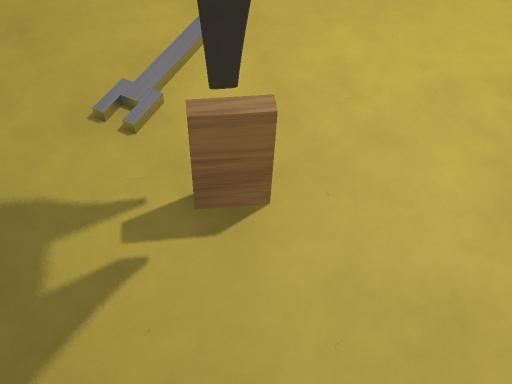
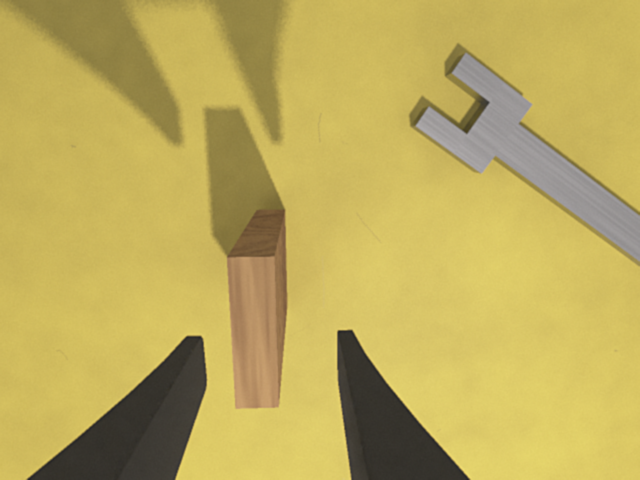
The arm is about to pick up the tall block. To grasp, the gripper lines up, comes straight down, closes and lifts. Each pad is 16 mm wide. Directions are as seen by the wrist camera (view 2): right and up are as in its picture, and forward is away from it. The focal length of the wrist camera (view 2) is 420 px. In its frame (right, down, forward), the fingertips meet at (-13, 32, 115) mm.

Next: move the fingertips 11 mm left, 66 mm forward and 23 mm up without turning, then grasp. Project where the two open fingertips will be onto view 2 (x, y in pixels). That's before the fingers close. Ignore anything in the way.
(220, 261) and (304, 259)

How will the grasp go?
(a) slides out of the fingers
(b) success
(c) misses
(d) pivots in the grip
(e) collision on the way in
b

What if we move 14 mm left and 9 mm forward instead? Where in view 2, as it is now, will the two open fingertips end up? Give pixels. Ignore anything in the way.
(167, 351) and (289, 346)

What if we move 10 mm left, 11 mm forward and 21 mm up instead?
(181, 279) and (302, 275)

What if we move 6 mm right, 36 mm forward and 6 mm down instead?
(248, 347) and (348, 343)

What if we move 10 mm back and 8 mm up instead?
(194, 339) and (338, 333)

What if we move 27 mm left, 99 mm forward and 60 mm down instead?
(204, 422) and (275, 419)

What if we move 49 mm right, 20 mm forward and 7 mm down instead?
(376, 364) and (486, 359)

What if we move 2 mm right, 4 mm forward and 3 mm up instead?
(217, 344) and (344, 339)

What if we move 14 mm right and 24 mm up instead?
(256, 270) and (387, 265)
